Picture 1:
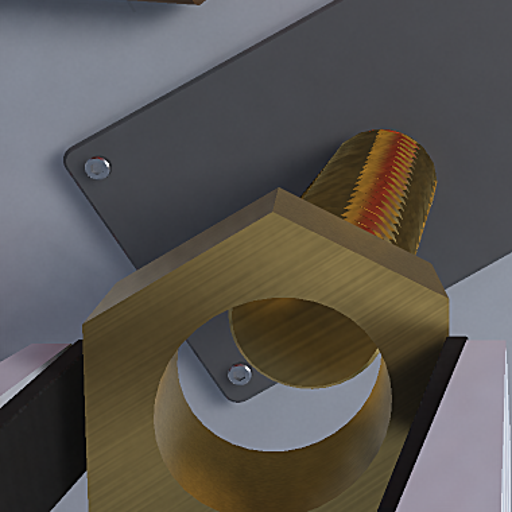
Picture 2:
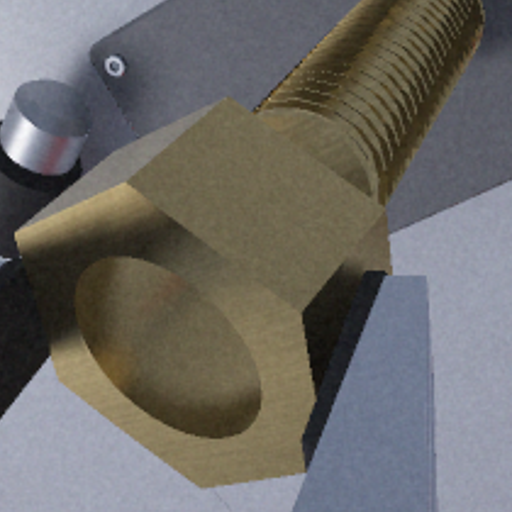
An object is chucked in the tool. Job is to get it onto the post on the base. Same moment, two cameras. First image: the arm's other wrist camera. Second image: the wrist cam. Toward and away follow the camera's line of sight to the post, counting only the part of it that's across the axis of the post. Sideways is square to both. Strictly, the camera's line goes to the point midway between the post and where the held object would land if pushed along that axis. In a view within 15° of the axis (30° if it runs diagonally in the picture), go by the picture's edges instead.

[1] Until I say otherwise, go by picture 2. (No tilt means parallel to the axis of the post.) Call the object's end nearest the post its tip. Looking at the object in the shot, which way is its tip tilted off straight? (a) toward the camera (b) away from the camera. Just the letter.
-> a
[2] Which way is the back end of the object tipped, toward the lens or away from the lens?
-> Away from the lens
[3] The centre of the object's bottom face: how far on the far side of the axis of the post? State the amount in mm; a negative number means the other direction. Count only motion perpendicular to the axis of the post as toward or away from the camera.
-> +0.6
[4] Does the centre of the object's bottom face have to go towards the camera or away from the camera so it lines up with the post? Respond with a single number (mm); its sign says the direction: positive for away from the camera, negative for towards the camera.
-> -0.6
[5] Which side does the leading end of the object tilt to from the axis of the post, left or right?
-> Right
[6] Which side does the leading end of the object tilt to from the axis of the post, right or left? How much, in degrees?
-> Right, 4.8°
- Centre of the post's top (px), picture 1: [309, 316]
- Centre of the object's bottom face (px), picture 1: [282, 356]
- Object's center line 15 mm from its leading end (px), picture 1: [277, 401]
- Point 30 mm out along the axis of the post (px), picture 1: [244, 436]
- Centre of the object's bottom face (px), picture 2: [254, 254]
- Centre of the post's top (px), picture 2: [295, 190]
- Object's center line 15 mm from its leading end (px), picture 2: [175, 339]
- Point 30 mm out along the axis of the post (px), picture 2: [190, 330]
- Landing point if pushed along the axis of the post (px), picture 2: [296, 197]
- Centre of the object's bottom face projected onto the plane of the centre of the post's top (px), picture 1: [307, 310]
